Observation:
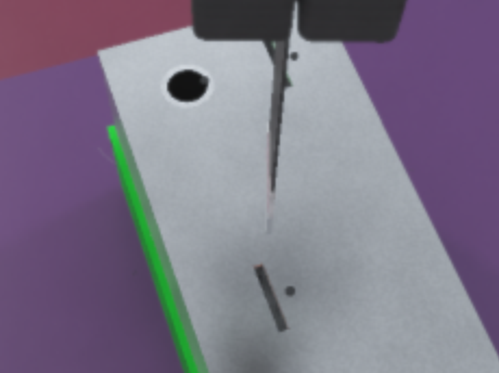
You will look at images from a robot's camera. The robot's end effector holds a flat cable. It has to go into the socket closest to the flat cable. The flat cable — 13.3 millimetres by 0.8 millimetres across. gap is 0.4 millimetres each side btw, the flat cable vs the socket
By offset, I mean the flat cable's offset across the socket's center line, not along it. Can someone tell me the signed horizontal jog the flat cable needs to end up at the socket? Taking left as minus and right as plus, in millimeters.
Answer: +2.1 mm
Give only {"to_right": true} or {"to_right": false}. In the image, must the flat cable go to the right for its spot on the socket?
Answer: {"to_right": true}
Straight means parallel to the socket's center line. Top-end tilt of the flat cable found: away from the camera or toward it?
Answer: The top end is tilted 6° away from the camera.
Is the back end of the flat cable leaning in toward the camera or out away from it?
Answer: away
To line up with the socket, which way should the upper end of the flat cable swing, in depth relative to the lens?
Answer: Toward the lens
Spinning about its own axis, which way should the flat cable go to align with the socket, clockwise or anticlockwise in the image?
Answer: It should go anticlockwise.
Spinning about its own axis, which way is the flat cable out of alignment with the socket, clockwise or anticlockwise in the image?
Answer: It's out clockwise.
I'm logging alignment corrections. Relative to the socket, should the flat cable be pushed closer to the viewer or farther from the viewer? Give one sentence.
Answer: It should be pushed closer to the viewer.
